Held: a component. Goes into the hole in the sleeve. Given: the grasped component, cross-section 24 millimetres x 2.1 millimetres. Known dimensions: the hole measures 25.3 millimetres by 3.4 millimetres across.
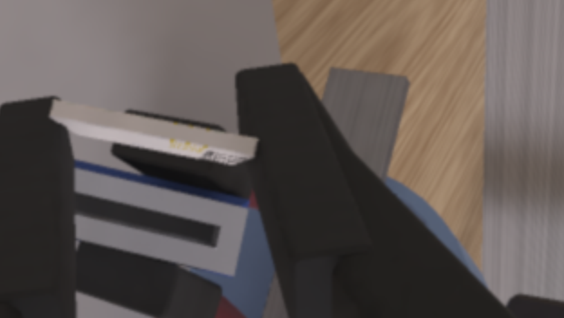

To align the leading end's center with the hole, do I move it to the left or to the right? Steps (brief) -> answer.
Leading end at (155, 142), hole at (138, 218)
Gap along the axis ≈ 2.5 mm
Pushed straight in, it lands at (155, 143)
Its miss has a component of 17.2 px to the right
Scale that way ≈ 6.44 px/mm
Offset = 17.2 / 6.44 = 2.7 mm
Answer: left

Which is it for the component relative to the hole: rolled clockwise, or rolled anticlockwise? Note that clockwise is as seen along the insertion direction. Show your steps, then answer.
Across its leading end, its midline runs from (78, 127) to (232, 158)
Matched to the hole, that would run from (79, 125) to (232, 160)
So it's rolled about 2° anticlockwise
Answer: anticlockwise

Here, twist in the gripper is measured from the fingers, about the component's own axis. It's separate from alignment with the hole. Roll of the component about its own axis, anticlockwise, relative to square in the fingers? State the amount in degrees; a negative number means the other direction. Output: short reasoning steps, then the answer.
Across its leading end, its midline runs from (78, 127) to (232, 158)
Square in the fingers, that would run from (77, 153) to (233, 132)
So it's rolled about 19° clockwise
Answer: -19

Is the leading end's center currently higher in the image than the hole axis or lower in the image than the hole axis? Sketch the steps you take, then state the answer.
Leading end at (155, 142), hole at (138, 218)
Gap along the axis ≈ 2.5 mm
Pushed straight in, it lands at (155, 143)
Its miss has a component of 74.2 px toward the top of the picture
Scale that way ≈ 6.49 px/mm
Offset = 74.2 / 6.49 = 11.4 mm
Answer: higher

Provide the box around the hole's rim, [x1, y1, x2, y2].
[56, 188, 221, 248]

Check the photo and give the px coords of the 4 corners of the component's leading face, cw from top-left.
(80, 121), (233, 151), (231, 164), (77, 134)

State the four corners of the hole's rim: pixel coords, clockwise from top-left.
(61, 188), (221, 226), (216, 248), (56, 210)

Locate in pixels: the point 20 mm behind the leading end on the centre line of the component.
(153, 134)

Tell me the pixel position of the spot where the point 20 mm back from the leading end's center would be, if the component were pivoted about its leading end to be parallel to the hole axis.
(153, 134)

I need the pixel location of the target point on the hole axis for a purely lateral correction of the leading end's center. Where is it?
(137, 218)
